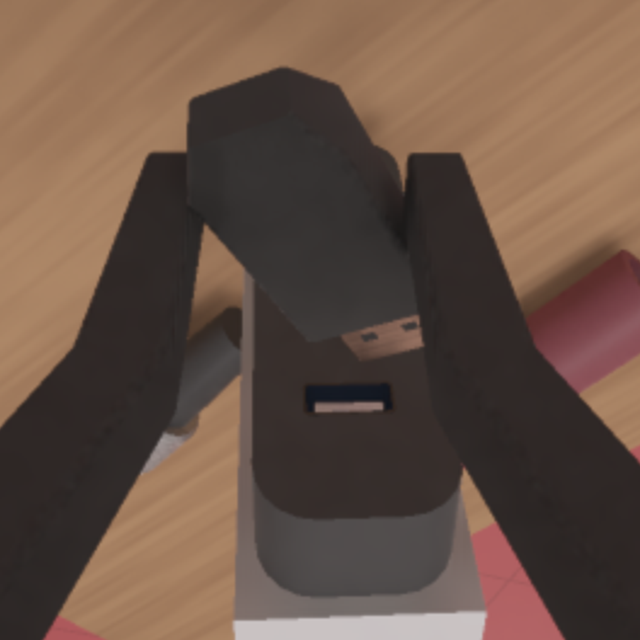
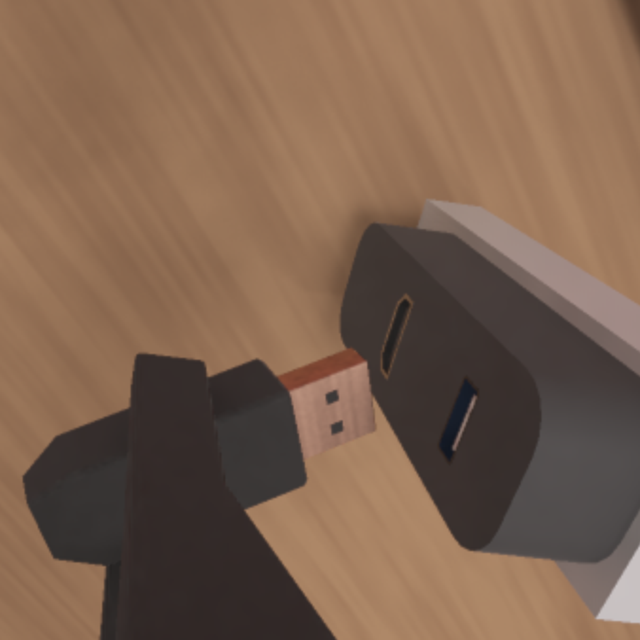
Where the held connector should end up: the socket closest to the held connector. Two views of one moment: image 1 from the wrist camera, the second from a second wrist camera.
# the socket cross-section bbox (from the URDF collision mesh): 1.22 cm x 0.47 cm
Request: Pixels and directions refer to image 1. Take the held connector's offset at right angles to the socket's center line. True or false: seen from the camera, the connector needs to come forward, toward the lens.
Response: False
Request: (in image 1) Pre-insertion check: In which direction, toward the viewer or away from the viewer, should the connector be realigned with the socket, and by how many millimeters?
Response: Away from the viewer, 4.4 mm
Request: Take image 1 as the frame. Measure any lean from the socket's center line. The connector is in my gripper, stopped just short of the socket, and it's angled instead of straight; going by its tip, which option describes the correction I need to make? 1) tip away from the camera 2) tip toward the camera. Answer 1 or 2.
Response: 2
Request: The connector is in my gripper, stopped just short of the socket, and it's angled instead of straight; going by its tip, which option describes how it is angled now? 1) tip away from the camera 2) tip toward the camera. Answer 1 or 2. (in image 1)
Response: 1
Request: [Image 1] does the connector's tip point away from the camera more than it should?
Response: yes
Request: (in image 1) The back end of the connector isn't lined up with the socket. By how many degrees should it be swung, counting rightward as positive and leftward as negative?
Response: +21°
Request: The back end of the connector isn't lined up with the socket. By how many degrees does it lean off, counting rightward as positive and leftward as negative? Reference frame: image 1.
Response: -21°
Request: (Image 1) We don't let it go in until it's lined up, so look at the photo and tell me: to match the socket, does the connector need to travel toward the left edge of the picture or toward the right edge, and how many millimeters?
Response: Toward the left edge, 6.7 mm
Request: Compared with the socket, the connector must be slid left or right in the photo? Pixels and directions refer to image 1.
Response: Left
